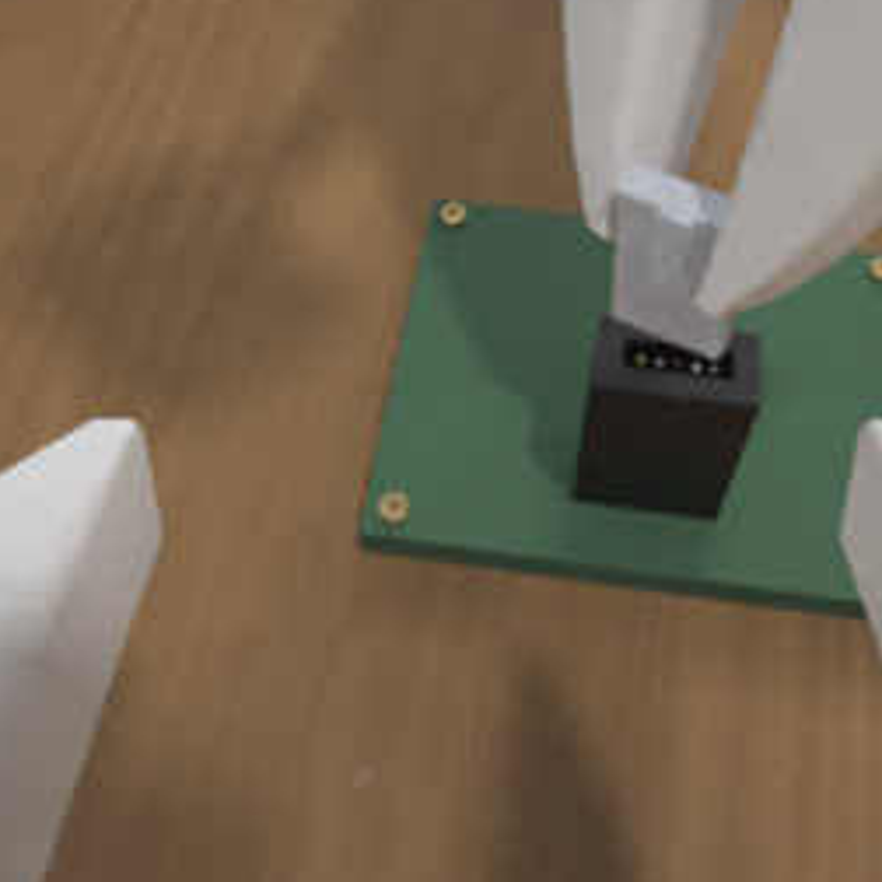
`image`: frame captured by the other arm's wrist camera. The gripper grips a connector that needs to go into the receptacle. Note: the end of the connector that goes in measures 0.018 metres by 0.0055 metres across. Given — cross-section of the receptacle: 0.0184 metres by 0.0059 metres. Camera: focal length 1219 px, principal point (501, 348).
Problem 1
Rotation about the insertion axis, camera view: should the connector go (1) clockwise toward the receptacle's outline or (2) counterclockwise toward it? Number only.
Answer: 2

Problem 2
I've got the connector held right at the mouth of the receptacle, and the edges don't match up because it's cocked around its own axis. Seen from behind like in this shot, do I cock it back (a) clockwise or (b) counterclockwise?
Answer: b

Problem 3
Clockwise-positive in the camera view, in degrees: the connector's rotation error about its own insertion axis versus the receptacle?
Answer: 22°

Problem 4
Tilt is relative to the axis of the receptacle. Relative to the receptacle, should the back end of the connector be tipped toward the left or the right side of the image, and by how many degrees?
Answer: Toward the right side, 5 degrees

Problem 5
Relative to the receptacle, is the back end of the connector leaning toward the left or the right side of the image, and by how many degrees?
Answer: Toward the left side, 5 degrees

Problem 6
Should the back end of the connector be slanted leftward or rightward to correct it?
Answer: It should be slanted rightward.

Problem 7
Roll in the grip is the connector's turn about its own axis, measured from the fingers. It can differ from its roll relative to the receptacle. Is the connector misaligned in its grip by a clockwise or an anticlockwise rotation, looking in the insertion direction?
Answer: Anticlockwise

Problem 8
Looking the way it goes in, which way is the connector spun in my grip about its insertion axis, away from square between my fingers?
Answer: Counterclockwise

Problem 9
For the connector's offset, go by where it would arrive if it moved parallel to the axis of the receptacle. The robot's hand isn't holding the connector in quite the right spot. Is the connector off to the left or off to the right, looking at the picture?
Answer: It's off to the left.
